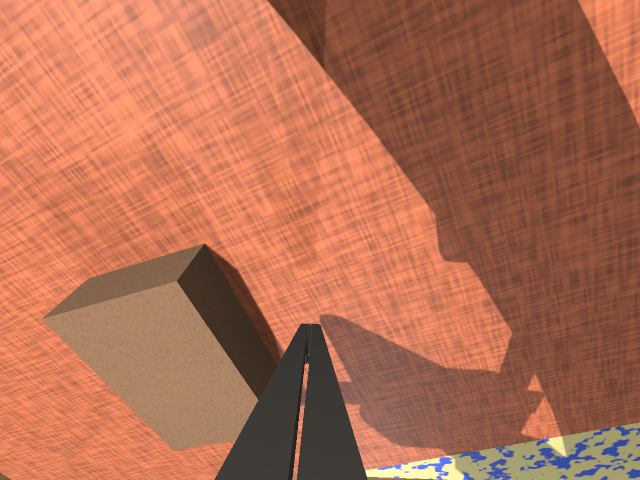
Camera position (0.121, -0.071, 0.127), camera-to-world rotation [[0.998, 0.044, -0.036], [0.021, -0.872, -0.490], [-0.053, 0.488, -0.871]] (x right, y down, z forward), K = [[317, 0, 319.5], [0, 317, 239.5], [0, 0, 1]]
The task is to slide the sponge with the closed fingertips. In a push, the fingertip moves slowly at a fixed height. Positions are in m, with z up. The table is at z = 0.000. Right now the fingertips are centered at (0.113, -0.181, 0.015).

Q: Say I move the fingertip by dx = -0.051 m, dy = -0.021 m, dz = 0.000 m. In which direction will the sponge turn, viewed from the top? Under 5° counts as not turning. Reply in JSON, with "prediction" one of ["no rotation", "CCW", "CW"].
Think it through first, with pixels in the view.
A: The push goes from (310, 327) to (210, 352).
In the view, it goes mostly left.
The center of mass is at (187, 357).
The push's line passes through the center of mass.
Pushing left, through the center of mass, slides it with almost no turn.
Answer: {"prediction": "no rotation"}

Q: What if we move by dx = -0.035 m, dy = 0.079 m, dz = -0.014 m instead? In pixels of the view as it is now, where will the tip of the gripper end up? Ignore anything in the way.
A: (227, 149)

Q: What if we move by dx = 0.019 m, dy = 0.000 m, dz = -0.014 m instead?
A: (349, 309)
